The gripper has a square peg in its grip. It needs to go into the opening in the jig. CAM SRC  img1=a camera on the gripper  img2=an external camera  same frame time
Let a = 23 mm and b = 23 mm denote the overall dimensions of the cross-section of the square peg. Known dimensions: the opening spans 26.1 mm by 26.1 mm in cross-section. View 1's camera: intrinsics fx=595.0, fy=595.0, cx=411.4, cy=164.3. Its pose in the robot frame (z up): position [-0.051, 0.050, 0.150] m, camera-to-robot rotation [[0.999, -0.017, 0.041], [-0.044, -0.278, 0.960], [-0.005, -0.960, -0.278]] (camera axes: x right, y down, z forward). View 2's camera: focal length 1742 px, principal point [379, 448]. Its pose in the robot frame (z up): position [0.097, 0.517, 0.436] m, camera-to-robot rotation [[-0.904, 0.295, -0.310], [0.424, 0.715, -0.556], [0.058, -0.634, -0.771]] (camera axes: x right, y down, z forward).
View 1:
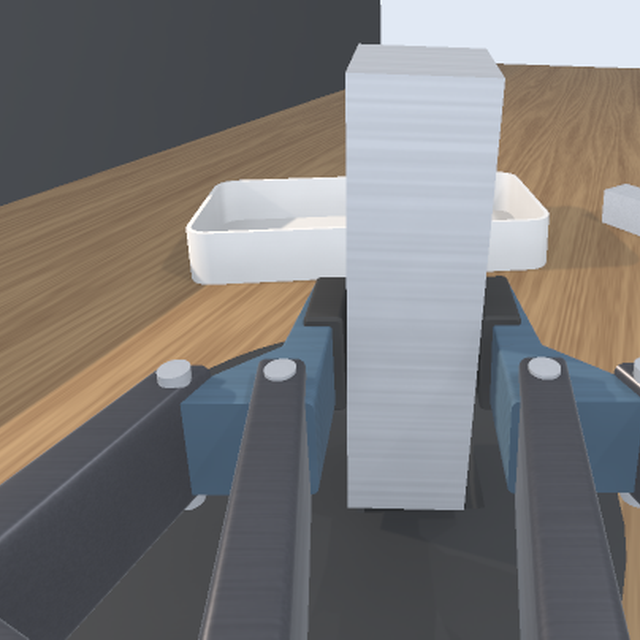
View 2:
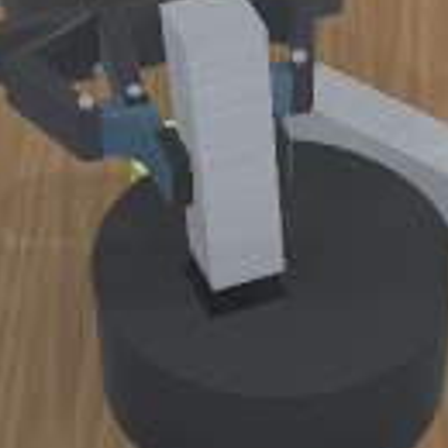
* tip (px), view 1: [406, 460]
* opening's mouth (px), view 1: [417, 461]
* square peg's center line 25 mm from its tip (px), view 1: [410, 367]
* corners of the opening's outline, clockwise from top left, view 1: [361, 423], [467, 419], [485, 507], [356, 513]
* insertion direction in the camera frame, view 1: [0.00, 0.96, 0.28]
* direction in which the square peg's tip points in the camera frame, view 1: [-0.04, 0.93, 0.37]
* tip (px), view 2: [236, 258]
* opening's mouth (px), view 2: [233, 279]
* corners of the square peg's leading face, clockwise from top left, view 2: [189, 246], [258, 227], [284, 270], [213, 290]
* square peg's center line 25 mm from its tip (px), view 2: [230, 194]
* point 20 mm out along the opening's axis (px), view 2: [233, 232]
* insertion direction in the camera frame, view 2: [-0.06, 0.63, 0.77]
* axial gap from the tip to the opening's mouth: 4 mm
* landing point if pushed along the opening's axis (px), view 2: [236, 268]
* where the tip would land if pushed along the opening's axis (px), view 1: [406, 476]
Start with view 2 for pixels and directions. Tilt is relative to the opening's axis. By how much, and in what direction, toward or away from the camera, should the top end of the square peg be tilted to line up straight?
4° toward the camera
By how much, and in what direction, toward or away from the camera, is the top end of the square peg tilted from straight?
4° away from the camera
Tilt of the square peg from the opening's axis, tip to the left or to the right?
right
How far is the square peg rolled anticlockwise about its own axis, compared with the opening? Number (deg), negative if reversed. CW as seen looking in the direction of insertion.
-2
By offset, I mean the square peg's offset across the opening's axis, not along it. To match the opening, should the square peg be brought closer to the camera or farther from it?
Closer
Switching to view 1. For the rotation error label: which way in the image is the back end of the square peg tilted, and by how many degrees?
Right, 2°
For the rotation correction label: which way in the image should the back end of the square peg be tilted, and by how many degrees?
Left, 2°
